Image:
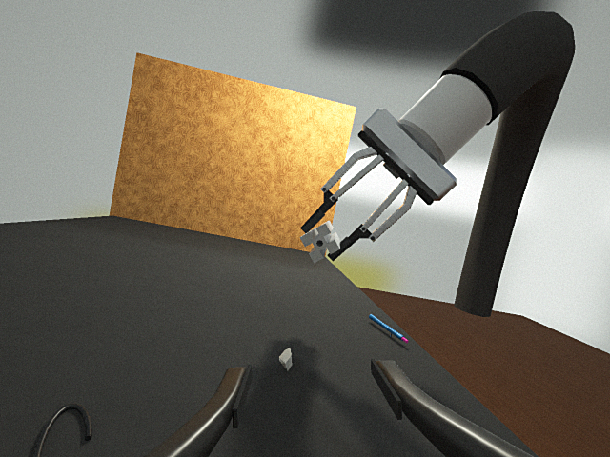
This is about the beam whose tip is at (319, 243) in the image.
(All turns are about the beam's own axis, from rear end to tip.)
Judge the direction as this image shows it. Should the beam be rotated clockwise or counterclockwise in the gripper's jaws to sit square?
Counterclockwise
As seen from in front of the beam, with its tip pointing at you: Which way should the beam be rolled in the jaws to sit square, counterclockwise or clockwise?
Counterclockwise
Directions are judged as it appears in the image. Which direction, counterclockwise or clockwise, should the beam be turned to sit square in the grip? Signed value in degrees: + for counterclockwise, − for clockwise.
16
